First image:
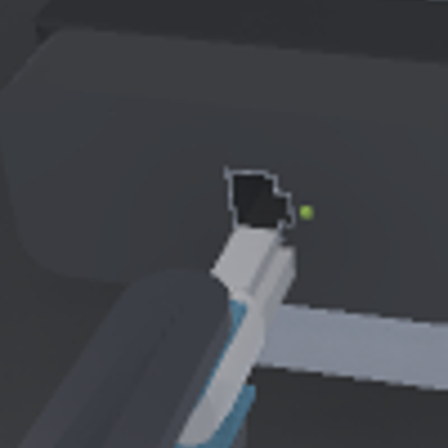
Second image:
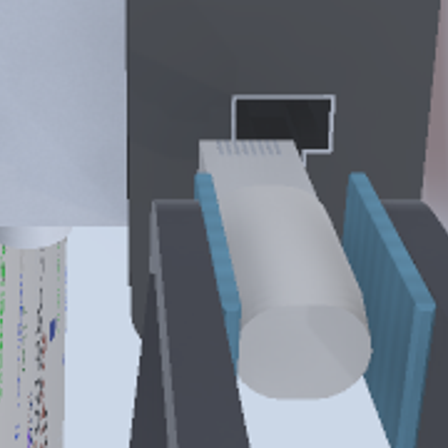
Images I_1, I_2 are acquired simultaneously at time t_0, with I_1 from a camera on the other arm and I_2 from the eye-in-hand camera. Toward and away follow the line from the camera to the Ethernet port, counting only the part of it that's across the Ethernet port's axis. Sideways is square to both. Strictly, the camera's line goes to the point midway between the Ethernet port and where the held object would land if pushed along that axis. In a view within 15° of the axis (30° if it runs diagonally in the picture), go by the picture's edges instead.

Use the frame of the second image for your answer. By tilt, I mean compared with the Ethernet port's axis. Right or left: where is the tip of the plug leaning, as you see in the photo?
left
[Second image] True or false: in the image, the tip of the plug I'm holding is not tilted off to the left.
False
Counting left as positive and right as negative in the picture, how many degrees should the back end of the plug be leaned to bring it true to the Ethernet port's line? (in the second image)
2°
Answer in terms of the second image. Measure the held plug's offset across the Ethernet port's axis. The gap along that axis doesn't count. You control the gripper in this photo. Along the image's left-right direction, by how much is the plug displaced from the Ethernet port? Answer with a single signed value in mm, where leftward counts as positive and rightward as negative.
+6.0 mm
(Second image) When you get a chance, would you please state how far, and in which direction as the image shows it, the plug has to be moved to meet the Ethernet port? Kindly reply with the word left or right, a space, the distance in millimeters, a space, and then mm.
right 6.0 mm
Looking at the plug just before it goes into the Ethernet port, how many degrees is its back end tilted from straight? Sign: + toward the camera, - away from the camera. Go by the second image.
-2°
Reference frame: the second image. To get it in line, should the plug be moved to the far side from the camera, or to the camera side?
To the camera side, 0.9 mm.
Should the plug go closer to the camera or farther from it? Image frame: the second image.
Closer
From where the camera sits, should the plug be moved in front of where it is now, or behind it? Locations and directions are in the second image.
in front
